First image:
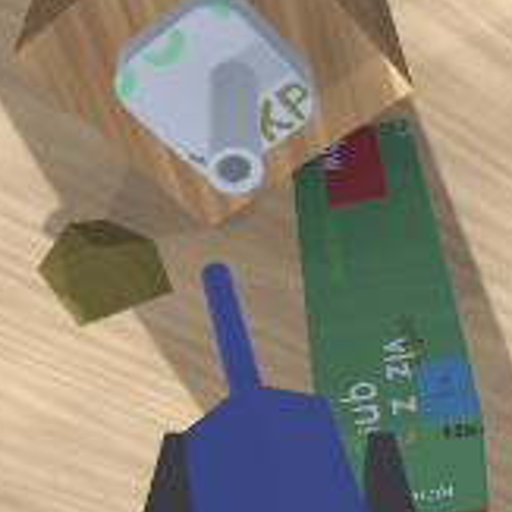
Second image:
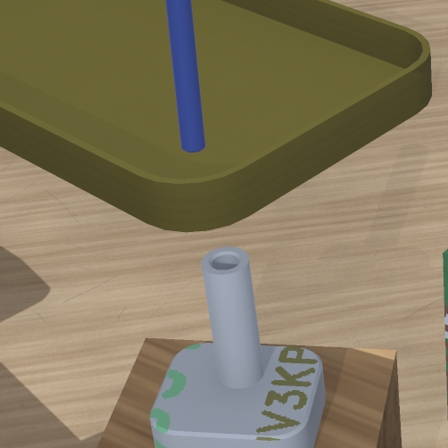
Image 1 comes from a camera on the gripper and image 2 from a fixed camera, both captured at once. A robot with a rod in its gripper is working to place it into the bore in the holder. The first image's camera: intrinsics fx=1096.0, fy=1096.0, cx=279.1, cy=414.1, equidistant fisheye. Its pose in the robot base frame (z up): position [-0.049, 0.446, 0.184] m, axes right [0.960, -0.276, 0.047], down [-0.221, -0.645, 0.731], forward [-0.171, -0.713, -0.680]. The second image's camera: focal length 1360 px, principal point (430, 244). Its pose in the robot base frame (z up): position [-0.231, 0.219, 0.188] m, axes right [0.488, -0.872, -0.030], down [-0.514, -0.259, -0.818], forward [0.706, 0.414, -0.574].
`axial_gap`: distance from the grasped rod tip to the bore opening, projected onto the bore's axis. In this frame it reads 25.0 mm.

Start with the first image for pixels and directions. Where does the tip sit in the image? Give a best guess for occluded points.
(215, 274)
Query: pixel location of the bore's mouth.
(234, 170)
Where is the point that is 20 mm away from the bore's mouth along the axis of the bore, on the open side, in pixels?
(236, 251)
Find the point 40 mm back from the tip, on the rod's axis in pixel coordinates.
(266, 468)
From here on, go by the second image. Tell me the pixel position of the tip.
(193, 149)
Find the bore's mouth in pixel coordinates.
(225, 260)
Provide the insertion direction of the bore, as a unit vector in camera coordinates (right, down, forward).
[0.03, 0.82, 0.57]
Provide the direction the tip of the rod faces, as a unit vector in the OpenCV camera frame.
[0.03, 0.91, 0.41]
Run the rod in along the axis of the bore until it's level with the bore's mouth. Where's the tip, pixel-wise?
(211, 267)
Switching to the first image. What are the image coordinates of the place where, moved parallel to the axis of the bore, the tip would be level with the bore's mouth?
(215, 170)
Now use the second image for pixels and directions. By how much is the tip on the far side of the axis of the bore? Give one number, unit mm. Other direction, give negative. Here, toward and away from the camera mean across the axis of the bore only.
-1.5
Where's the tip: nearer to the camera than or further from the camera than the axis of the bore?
Nearer
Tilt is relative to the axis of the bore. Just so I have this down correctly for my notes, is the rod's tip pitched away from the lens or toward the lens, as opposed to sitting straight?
Toward
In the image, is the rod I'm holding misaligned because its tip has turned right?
No
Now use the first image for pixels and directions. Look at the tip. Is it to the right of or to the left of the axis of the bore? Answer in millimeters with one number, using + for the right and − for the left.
-3.0
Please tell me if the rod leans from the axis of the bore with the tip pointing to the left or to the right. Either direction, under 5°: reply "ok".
Left
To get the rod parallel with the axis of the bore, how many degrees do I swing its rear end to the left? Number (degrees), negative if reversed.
+8
